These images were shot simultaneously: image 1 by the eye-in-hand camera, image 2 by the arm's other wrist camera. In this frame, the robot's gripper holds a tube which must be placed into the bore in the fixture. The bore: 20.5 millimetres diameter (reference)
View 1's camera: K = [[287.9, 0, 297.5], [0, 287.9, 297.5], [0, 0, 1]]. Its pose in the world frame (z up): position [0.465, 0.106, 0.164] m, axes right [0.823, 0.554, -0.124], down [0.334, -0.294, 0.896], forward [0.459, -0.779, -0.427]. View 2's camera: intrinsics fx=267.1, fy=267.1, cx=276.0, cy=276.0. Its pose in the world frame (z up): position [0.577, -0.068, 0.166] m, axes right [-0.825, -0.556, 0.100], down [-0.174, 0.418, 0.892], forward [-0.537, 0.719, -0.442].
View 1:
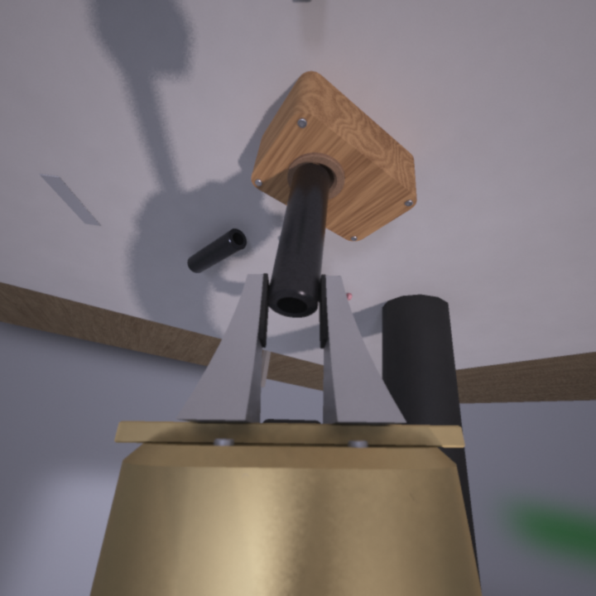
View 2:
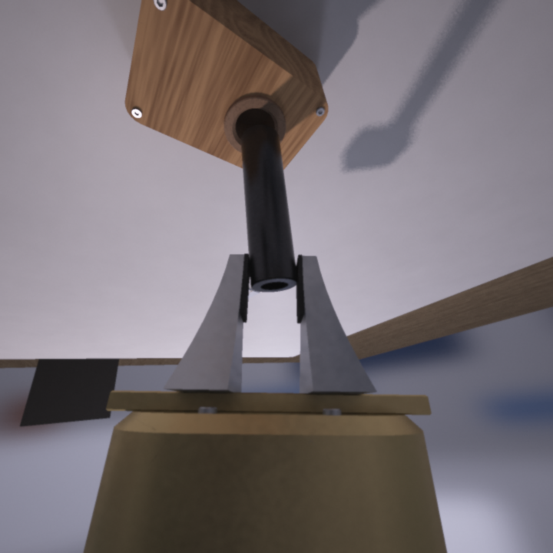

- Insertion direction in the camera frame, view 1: [0.12, -0.90, 0.43]
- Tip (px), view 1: (311, 181)
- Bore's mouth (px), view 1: (315, 181)

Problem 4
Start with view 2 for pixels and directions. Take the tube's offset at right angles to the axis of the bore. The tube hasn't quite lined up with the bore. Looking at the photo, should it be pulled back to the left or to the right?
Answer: It should be pulled back to the left.

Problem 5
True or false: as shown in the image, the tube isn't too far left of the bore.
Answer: True
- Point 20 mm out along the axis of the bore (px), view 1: (311, 208)
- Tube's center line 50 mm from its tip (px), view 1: (300, 249)

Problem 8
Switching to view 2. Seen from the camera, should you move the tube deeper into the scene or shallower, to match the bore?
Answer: Shallower

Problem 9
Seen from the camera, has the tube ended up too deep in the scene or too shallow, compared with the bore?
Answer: Too deep
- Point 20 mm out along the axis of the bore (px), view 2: (258, 156)
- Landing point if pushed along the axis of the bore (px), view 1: (312, 175)
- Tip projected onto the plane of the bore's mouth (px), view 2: (259, 136)

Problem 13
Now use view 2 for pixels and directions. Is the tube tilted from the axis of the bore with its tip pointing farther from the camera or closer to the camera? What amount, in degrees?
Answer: Closer, 8°

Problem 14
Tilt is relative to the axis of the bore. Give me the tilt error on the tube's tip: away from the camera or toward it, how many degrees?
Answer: Toward the camera, 8°
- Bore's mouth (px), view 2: (255, 130)
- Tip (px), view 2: (260, 141)
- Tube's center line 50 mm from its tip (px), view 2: (268, 225)
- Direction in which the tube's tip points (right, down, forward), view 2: [-0.10, -0.94, 0.32]

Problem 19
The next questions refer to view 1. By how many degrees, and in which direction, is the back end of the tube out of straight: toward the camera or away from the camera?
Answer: 8°, toward the camera

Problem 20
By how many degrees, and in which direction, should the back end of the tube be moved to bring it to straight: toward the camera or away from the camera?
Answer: 8°, away from the camera
